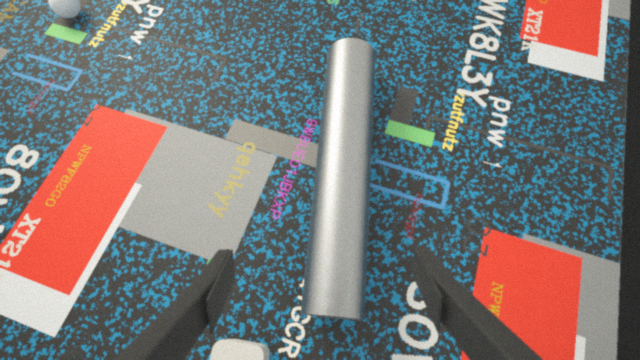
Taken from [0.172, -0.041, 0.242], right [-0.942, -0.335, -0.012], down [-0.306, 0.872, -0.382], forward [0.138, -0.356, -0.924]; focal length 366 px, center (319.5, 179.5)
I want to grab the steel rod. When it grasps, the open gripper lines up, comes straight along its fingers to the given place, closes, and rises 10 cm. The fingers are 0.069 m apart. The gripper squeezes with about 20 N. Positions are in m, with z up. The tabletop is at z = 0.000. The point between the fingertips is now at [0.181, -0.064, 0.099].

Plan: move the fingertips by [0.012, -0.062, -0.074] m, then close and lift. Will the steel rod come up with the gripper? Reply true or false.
false

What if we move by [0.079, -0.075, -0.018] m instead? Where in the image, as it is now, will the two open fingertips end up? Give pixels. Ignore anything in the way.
[165, 85] and [294, 83]

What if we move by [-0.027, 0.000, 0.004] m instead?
[298, 286] and [487, 284]
